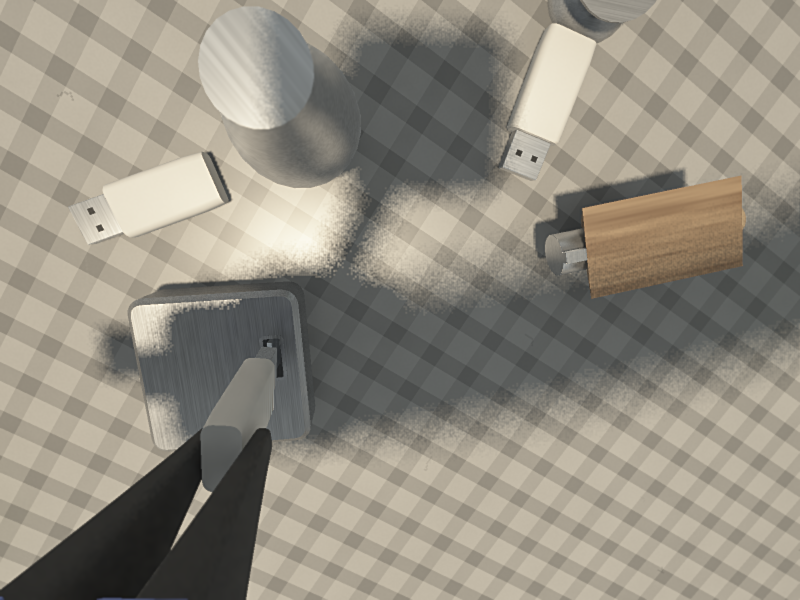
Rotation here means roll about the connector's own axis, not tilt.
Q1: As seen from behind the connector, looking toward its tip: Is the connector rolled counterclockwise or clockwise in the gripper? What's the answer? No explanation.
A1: clockwise
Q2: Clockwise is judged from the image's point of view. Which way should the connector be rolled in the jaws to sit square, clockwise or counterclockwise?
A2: counterclockwise
